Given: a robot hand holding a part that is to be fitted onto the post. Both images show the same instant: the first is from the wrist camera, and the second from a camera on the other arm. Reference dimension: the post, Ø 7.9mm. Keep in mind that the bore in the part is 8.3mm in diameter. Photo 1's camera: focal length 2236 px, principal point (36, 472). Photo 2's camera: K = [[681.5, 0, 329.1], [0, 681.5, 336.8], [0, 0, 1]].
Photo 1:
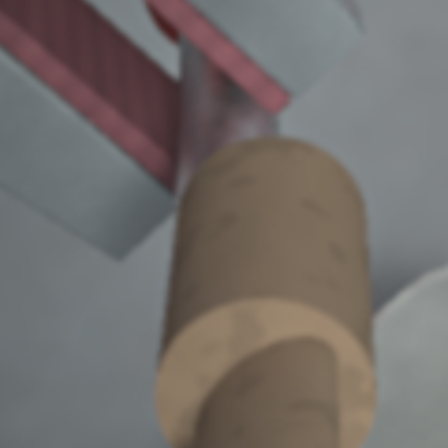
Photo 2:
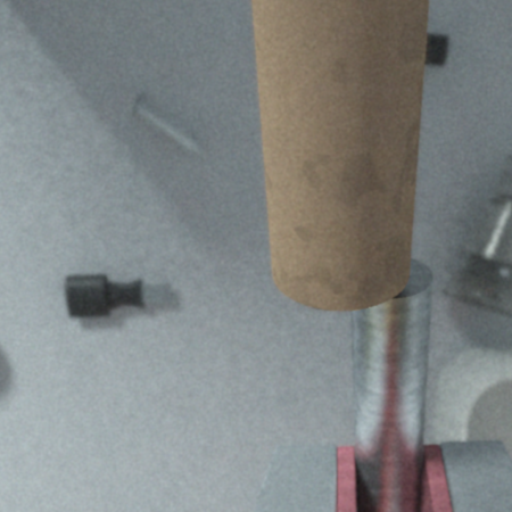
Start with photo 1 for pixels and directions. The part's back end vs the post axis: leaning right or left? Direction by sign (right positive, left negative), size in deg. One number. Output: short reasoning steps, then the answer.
Leading end at (271, 223)
20 mm back along its center line: (266, 362)
If it were straight, that would be at (281, 362)
The difference has a component of 14.8 px left
At about 17.07 px/mm, that's 14.8 / 17.07 = 0.9 mm
Its back end leans asin(0.9 / 20) = 3° that way, so its leading end points right
Final answer: -3
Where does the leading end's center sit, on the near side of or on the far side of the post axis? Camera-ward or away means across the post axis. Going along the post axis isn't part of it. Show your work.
Photo 1: leading end at (271, 223), post at (234, 273)
Photo 2: leading end at (340, 273), post at (391, 275)
Let g be the gap along the axis, d the offset away from photo 1's camera, and s the offset to the right in photo 1
s ≈ 2.7 mm
In photo 1 it looks -3.3 mm out along the axis: 0.43 g + 0.9 d - 0.02 s = -3.3
In photo 2 it looks 0.2 mm out along the axis: 0.86 g + 0.41 d + 0.31 s = 0.2
Solving: g = 1.3 mm, d = -4.2 mm
Final answer: Near side
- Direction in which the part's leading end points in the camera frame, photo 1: [0.10, -0.51, 0.86]
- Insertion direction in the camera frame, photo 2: [0.04, 0.81, 0.59]
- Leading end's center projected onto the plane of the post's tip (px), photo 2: (341, 285)
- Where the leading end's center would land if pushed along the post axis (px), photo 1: (270, 215)
